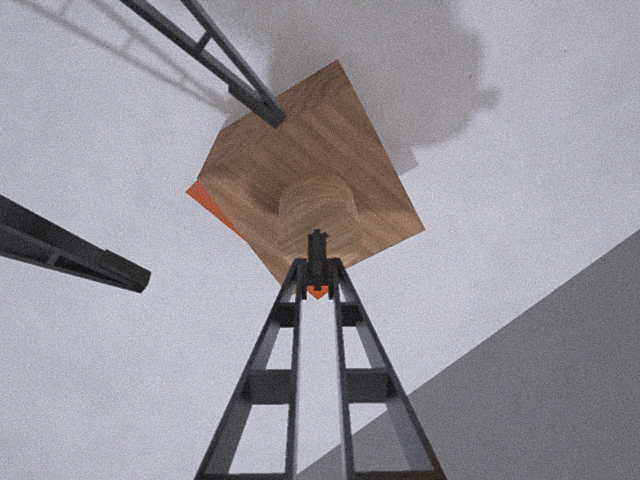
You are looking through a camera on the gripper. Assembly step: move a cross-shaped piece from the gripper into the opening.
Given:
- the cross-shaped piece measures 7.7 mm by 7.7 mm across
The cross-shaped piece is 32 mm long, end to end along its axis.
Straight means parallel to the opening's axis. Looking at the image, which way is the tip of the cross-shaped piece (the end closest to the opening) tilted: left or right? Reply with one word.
right

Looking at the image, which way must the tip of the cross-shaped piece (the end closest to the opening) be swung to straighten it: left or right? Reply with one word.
left

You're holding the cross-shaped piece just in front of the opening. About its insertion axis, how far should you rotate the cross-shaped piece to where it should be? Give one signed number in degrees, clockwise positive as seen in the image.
-29°

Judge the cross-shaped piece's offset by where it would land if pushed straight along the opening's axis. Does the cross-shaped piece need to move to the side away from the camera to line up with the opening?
Yes

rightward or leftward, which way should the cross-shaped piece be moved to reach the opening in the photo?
rightward

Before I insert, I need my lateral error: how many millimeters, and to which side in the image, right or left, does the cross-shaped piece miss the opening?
1.2 mm, left

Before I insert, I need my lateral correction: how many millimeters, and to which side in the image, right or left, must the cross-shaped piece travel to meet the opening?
1.2 mm, right
